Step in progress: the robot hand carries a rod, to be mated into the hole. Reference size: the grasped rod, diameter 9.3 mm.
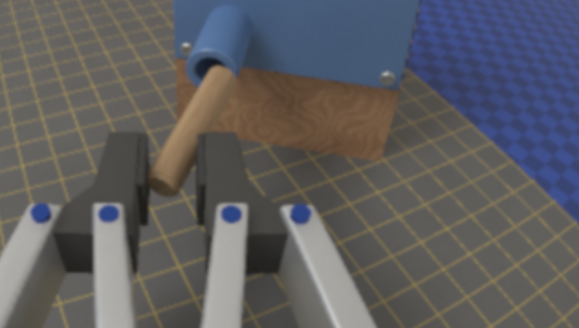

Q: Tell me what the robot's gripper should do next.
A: Swing the rod's rear end 6° to the right and 8° nearer to the camera, pivoting on its tip. Shift the rod 4.0 mm to the left and 1.7 mm further from the camera. Then slide it straight in.
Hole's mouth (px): [211, 72]
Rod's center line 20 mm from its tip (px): [198, 120]
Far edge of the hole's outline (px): [206, 84]
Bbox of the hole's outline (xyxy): [195, 58, 227, 85]
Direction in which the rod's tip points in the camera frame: [0.40, -0.65, 0.65]
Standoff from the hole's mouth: 1.8 mm
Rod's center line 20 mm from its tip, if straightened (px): [208, 117]
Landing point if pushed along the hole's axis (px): [225, 73]
